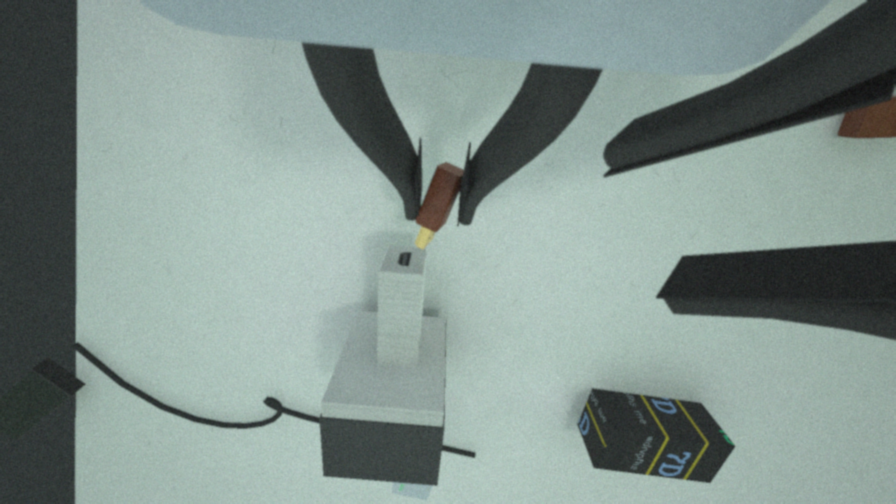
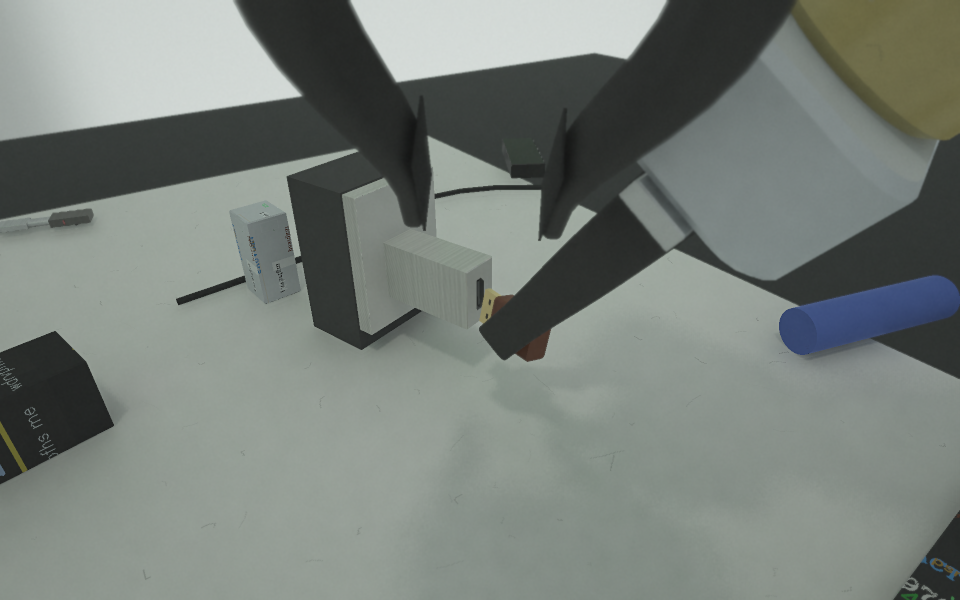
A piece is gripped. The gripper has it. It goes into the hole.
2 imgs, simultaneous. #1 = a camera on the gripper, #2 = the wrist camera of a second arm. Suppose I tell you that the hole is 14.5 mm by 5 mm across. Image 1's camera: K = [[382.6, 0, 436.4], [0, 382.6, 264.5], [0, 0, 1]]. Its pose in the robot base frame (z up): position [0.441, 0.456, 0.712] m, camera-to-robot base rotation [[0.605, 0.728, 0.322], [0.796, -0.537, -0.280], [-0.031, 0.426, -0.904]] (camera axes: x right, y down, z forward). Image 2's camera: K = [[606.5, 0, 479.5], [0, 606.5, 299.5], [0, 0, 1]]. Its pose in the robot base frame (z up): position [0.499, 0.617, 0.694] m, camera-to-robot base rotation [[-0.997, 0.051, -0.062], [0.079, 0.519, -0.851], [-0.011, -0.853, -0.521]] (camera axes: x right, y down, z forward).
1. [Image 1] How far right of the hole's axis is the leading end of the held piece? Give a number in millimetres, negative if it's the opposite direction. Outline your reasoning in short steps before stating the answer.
Tip at (422,242), hole at (404,258)
Gap along the axis ≈ 8.7 mm
Pushed straight in, it lands at (421,261)
Its miss has a component of 17.1 px right
Scale that way ≈ 2.37 px/mm
Offset = 17.1 / 2.37 = 7.2 mm
Final answer: 7.2
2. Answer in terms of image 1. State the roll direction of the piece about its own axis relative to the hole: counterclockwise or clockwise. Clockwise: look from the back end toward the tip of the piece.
Clockwise
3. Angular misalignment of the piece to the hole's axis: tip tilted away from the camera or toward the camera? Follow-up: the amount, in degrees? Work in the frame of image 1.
Away, 1°
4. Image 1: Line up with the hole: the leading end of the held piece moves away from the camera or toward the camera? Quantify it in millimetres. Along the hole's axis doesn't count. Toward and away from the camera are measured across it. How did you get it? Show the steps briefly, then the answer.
Image 1: tip at (422,242), hole at (404,258)
Image 2: tip at (486,304), hole at (480,293)
Let g be the gap along the axis, d the offset away from image 1's camera, and s the offset to the right in image 1
s ≈ 7.2 mm
In image 1 it looks 7.0 mm out along the axis: 0.91 g + 0.42 d - 0.01 s = 7.0
In image 2 it looks 3.2 mm across the axis (down is positive): 0.76 d + 0.65 s = 3.2
Solving: g = 8.7 mm, d = -1.9 mm
Final answer: Away, 1.9 mm
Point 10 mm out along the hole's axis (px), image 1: (405,236)
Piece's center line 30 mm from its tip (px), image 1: (450,174)
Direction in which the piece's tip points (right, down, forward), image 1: [-0.36, 0.83, 0.41]
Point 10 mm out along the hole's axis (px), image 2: (499,300)
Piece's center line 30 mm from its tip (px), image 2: (535,338)
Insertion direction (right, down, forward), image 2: [-0.80, -0.31, 0.52]
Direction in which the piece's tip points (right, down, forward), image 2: [-0.59, -0.41, 0.70]
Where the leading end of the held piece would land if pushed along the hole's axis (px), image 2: (469,297)
